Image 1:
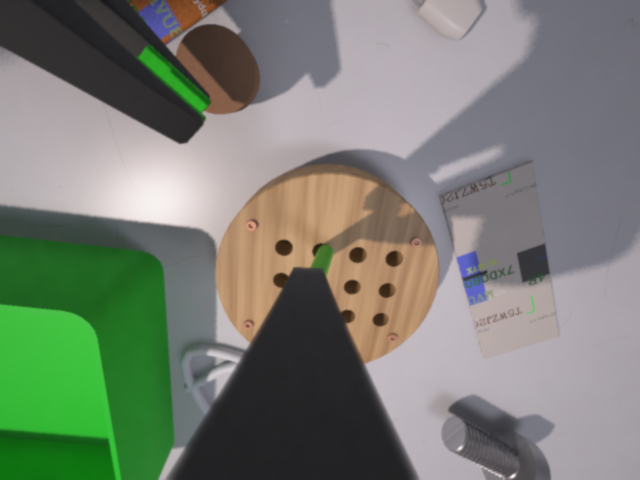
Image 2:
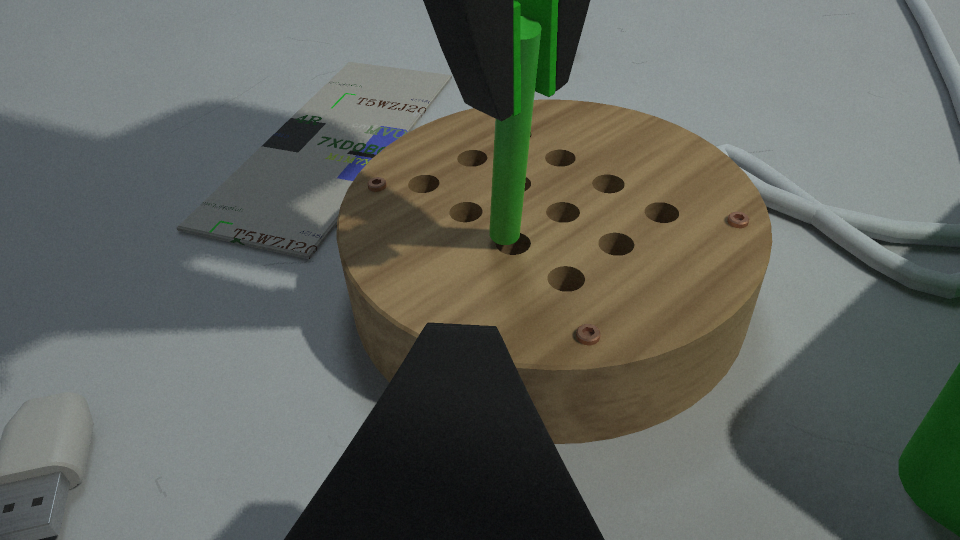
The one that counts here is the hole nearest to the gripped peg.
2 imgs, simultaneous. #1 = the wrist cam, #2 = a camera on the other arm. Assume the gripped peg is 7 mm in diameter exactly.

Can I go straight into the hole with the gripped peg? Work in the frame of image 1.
No. Swing the gripped peg's back end 8.9° right and 5.2° away from the camera, pivoting on its tip. Move the gripped peg 2.1 mm left. Then guide it straight in.
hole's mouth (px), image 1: (321, 251)
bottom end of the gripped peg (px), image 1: (325, 252)
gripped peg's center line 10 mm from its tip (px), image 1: (322, 260)
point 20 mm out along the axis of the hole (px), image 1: (321, 272)
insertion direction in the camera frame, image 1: [0.00, -0.36, 0.93]
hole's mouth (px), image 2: (513, 243)
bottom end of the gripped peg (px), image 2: (504, 233)
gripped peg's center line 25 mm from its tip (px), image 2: (510, 152)
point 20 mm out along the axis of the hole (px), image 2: (512, 171)
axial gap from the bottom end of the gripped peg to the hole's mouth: 2.2 mm
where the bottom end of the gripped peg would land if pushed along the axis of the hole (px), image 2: (504, 240)
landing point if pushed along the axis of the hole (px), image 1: (325, 250)

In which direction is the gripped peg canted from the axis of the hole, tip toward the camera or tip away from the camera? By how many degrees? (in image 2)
9.5° away

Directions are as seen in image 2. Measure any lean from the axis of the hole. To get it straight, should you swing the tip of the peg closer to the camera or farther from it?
closer

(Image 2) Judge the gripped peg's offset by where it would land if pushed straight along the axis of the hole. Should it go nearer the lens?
Yes

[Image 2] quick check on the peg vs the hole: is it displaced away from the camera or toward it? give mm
away from the camera, 0.9 mm
